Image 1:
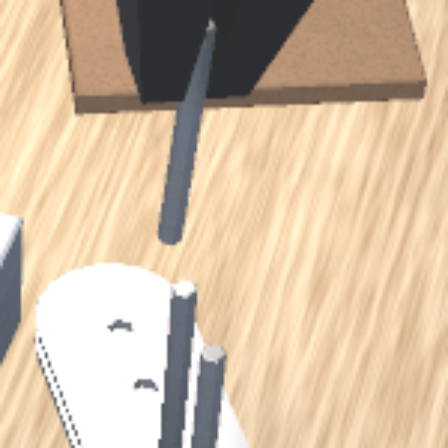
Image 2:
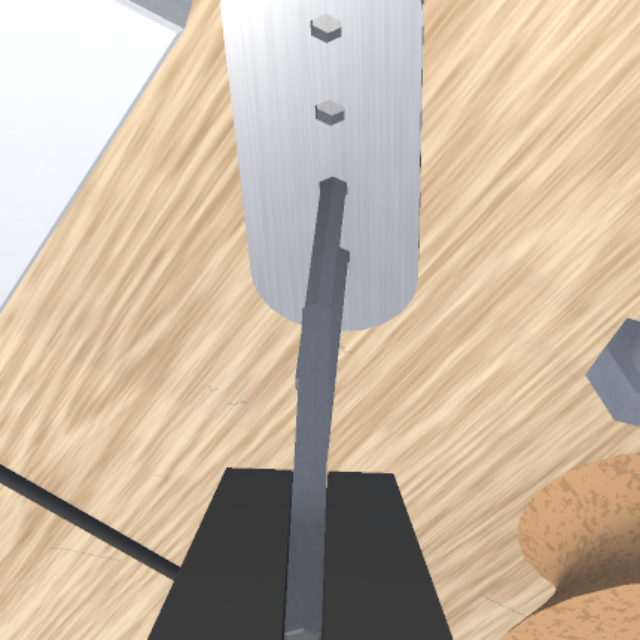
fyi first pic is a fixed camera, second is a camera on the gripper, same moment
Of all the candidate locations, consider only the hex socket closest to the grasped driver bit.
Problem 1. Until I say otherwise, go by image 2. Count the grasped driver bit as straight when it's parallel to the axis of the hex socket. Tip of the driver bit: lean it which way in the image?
Right
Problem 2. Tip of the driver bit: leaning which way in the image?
Left
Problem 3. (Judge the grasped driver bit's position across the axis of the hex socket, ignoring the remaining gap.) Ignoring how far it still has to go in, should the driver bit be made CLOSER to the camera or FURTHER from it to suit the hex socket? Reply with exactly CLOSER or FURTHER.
CLOSER
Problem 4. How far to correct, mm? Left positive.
1.6 mm
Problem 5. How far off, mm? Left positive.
-1.6 mm
